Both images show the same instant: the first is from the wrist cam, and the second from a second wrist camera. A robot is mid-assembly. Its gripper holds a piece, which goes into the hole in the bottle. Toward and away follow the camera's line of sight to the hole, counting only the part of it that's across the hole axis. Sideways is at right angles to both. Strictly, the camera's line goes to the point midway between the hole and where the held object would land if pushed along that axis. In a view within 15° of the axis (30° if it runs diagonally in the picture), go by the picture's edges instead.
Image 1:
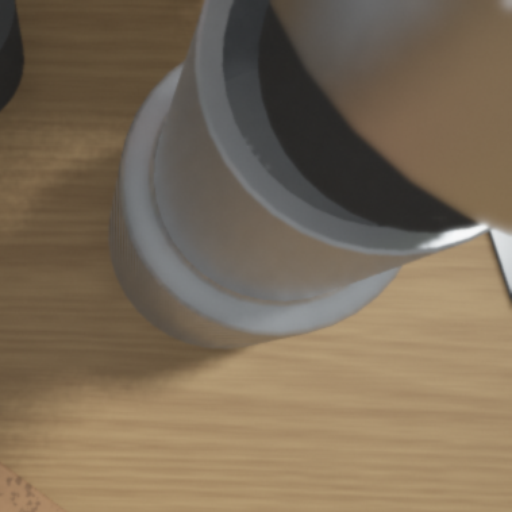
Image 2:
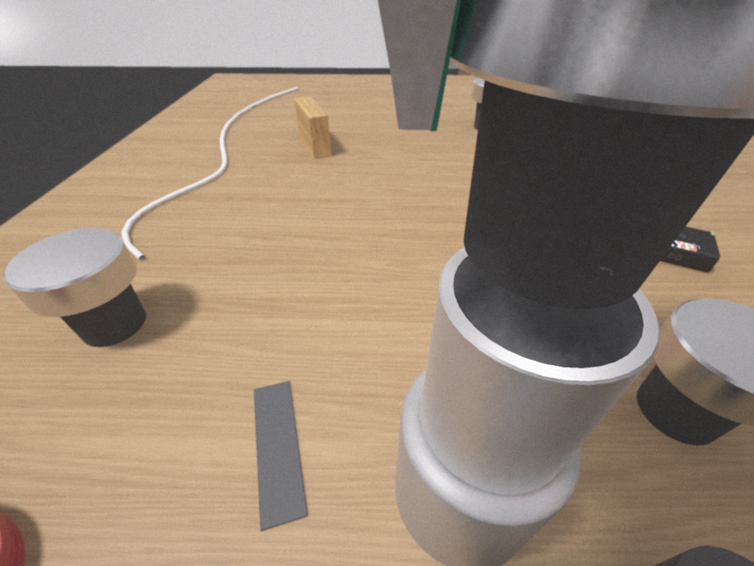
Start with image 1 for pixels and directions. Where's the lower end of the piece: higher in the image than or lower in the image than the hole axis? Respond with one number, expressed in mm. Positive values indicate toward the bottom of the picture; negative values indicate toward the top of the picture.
3
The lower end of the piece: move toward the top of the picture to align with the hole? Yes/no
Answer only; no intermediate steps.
Yes
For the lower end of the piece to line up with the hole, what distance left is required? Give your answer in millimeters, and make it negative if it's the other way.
0
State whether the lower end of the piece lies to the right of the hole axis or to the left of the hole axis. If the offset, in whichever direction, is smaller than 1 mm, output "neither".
neither
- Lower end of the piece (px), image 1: (428, 64)
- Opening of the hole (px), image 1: (391, 60)
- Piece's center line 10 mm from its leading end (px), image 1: (486, 11)
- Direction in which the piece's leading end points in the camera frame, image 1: [0.00, 0.07, 1.00]
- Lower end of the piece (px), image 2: (548, 248)
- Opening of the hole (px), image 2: (542, 293)
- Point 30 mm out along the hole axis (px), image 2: (617, 114)
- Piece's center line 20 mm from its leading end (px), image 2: (595, 126)
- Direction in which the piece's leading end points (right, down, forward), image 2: [0.00, 0.74, 0.67]
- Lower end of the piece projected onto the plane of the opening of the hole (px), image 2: (535, 281)
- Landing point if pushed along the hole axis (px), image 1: (394, 95)
